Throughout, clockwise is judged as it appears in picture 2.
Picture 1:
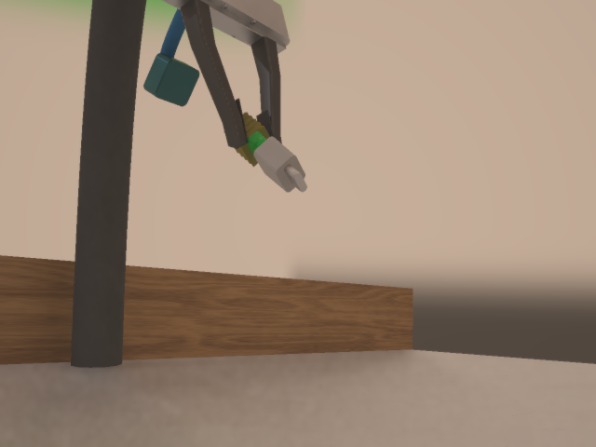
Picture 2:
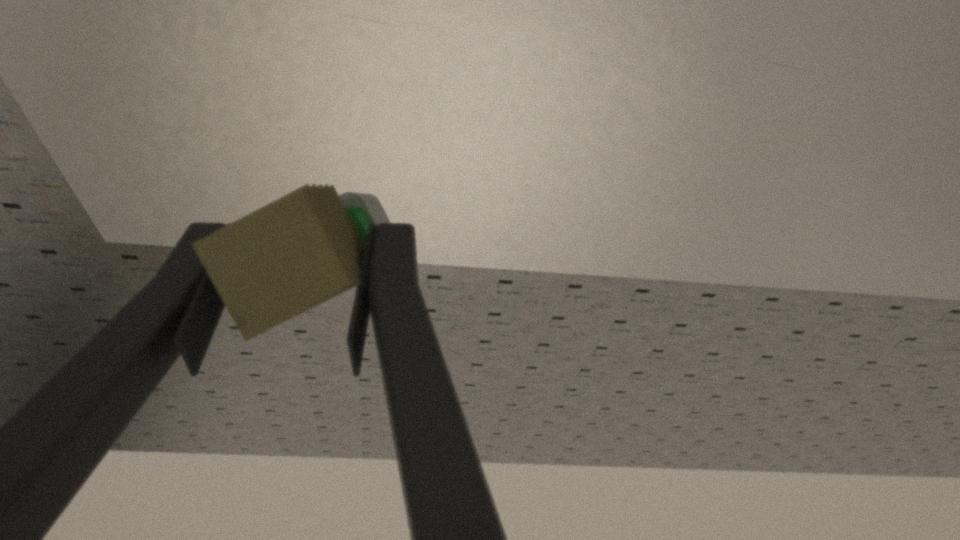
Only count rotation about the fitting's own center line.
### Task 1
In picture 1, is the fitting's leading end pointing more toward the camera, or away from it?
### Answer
Toward
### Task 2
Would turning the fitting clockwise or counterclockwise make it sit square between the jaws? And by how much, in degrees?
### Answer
Clockwise, 27°
